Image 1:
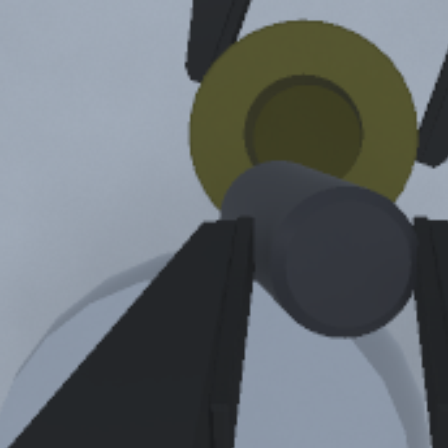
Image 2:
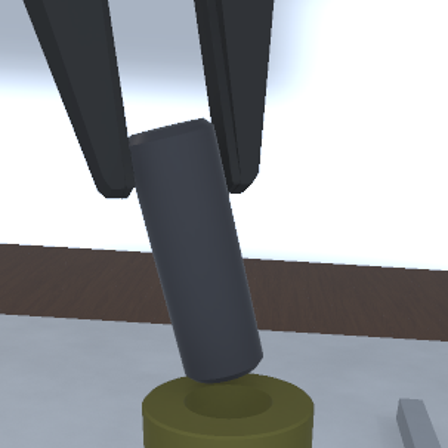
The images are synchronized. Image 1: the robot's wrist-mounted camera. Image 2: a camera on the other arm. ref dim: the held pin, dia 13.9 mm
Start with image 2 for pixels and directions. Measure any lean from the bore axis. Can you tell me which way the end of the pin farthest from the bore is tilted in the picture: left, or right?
Left

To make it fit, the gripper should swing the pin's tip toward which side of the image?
Left

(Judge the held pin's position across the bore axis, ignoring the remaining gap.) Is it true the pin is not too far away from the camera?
No

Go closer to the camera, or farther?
Closer.

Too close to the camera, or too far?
Too far.
